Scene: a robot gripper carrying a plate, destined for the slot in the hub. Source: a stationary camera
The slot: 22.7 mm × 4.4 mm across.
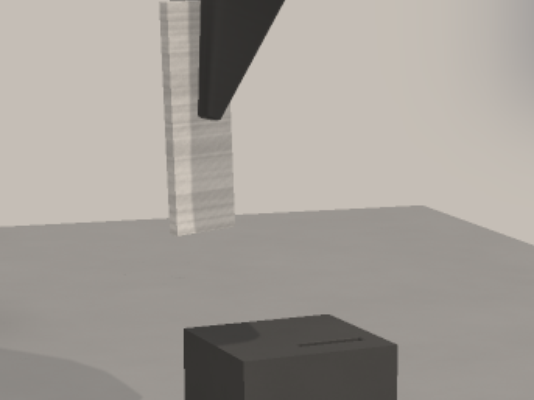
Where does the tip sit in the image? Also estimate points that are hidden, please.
[202, 231]
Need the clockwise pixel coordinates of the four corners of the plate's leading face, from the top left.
[169, 235], [227, 225], [235, 227], [177, 236]
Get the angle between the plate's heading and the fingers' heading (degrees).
18°
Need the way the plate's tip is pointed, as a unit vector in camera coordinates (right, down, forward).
[0.01, 0.98, 0.21]
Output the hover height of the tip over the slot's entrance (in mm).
39.7 mm
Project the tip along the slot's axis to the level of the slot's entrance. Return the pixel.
[204, 357]
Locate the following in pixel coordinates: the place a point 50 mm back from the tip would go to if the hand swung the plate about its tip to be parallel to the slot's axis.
[200, 66]
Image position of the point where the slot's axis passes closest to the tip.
[330, 220]
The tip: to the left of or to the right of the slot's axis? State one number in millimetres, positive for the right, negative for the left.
-39.5
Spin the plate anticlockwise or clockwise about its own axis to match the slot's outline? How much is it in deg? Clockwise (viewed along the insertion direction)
clockwise, 17°
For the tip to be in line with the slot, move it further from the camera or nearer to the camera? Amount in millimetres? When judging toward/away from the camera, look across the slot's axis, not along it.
Unclear from this view: probably between 12.0 mm further and 22.0 mm further. A closer look or another angle would help.
